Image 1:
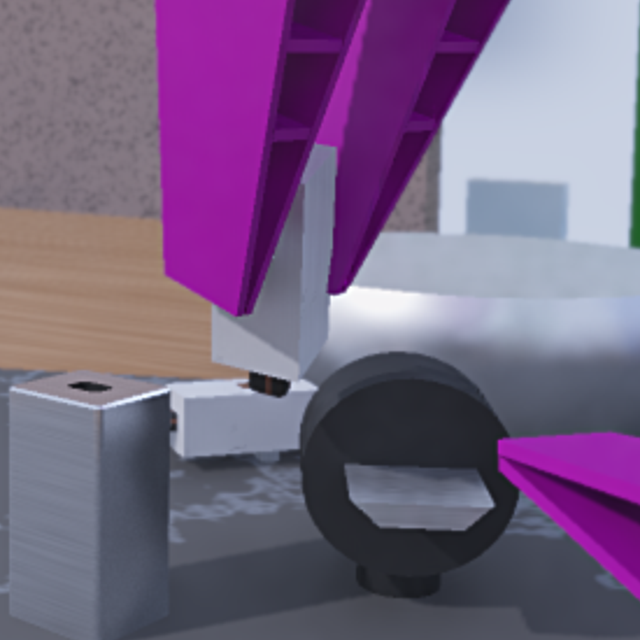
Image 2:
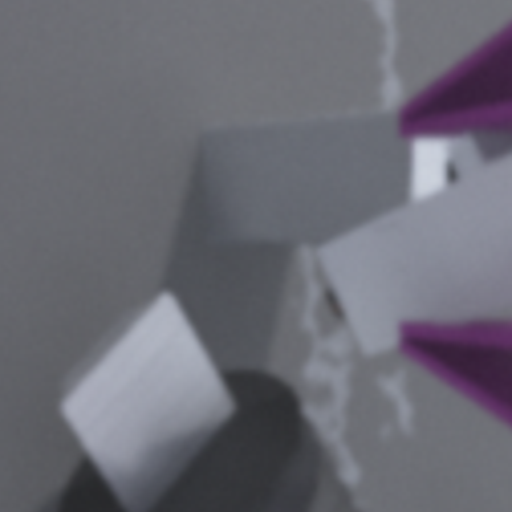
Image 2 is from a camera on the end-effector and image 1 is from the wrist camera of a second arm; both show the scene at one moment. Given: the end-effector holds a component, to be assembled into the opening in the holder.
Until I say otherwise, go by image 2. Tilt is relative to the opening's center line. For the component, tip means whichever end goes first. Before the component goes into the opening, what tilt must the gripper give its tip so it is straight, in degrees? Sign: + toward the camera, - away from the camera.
+14°
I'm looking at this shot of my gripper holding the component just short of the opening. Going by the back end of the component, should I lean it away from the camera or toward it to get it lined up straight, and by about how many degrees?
Away from the camera, 14°
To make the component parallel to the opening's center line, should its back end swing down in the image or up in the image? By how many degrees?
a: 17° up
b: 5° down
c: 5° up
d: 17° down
d
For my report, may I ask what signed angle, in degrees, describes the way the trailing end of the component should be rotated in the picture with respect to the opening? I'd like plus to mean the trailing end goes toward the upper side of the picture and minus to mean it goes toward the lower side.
-17°
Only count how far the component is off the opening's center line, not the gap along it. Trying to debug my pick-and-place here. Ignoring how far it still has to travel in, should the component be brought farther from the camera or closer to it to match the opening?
Farther
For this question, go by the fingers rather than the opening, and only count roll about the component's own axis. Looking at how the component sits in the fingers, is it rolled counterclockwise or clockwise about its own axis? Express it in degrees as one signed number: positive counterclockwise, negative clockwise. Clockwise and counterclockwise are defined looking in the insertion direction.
19
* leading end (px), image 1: (269, 387)
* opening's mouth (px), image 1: (90, 386)
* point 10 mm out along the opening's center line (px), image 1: (90, 322)
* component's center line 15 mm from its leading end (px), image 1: (271, 301)
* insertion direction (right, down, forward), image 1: [-0.01, 0.99, 0.10]
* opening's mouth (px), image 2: (460, 175)
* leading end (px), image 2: (348, 297)
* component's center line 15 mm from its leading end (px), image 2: (431, 262)
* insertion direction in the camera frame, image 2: [-0.60, -0.02, 0.80]
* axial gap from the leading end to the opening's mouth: 1.4 mm
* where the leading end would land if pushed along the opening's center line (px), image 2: (338, 297)
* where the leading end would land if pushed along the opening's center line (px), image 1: (269, 396)
